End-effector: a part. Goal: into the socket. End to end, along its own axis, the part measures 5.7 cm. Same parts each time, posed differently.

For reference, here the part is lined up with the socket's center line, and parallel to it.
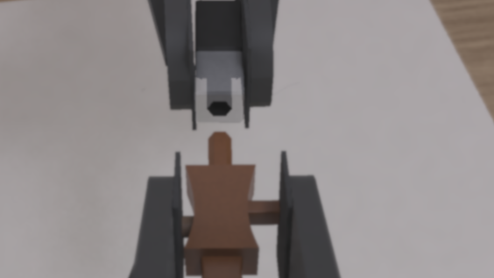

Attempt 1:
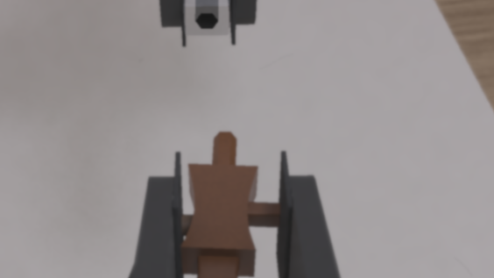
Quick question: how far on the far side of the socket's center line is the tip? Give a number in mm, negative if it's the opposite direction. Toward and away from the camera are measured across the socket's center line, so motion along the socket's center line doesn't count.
1.0
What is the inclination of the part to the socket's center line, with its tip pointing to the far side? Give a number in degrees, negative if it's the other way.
0
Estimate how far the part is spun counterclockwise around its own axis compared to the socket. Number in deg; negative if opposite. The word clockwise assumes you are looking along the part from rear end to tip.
0
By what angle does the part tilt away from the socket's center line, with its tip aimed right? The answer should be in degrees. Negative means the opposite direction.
3
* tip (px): [225, 137]
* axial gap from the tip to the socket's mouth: 26.9 mm

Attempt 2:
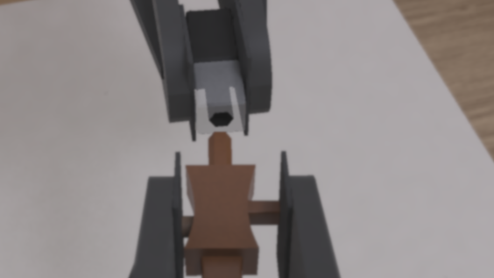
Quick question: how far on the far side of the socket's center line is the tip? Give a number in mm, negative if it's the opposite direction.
-1.1
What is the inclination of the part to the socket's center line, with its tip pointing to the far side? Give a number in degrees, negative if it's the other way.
1
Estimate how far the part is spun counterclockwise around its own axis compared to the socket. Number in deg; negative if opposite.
0
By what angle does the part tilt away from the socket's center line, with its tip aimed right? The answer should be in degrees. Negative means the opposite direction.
5
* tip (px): [219, 137]
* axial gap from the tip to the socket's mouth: 4.8 mm

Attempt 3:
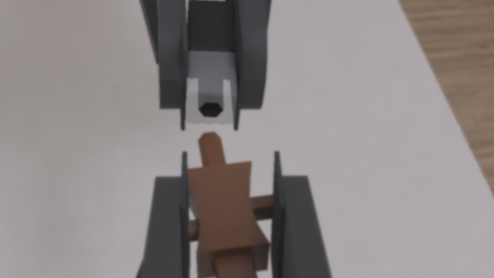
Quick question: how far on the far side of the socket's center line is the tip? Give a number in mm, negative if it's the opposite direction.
1.1
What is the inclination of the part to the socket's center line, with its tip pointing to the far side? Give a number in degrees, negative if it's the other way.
0
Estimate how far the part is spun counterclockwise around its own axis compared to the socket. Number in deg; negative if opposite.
3
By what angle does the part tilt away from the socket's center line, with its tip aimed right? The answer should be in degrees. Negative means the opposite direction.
-8
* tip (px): [209, 138]
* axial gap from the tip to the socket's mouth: 5.3 mm

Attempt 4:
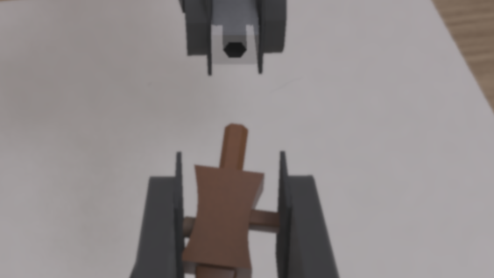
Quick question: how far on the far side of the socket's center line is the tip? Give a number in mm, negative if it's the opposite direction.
-1.8
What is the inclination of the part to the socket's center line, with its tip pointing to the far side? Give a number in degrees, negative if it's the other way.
-17
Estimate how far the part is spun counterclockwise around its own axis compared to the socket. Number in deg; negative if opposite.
0
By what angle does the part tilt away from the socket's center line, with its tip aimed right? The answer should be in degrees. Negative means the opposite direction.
9
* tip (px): [236, 127]
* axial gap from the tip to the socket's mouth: 20.2 mm
